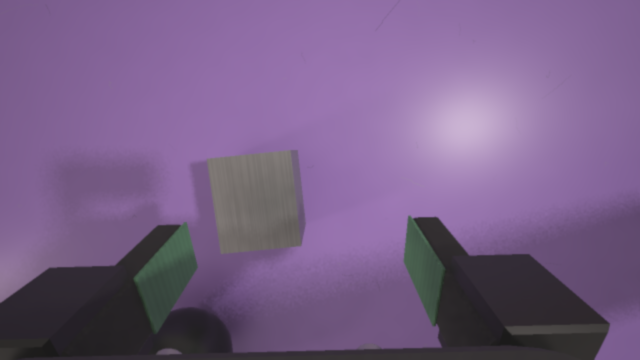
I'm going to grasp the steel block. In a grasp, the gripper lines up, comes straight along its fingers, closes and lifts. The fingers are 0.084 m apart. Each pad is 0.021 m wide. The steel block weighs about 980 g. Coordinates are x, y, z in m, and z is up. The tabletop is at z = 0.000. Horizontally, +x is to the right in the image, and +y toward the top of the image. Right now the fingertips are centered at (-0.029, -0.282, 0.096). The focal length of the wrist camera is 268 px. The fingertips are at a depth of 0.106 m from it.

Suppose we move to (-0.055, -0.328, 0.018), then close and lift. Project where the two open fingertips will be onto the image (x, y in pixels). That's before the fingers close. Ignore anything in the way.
(211, 268) and (330, 265)

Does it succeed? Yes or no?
No
